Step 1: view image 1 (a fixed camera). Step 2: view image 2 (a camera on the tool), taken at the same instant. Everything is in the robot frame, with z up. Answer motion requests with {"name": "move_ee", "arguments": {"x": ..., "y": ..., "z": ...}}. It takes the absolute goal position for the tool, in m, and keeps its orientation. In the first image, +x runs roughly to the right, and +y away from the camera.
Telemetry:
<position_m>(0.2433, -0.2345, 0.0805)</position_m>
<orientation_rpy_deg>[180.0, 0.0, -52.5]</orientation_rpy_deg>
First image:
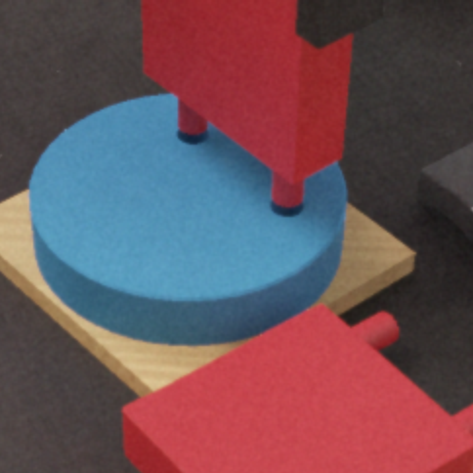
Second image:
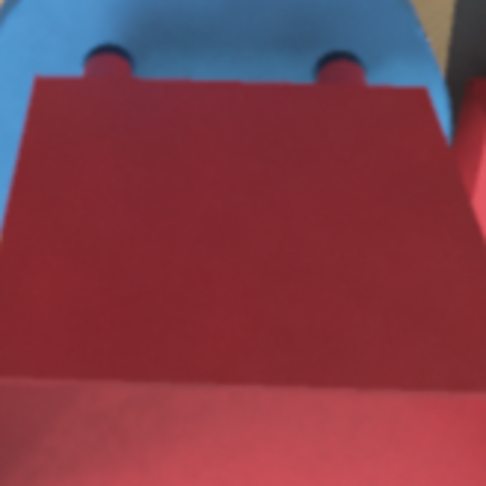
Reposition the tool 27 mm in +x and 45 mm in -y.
{"name": "move_ee", "arguments": {"x": 0.2703, "y": -0.2795, "z": 0.0805}}

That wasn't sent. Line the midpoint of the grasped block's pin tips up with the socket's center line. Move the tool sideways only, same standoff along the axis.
{"name": "move_ee", "arguments": {"x": 0.2433, "y": -0.2345, "z": 0.0805}}

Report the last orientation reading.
[180.0, 0.0, -52.5]
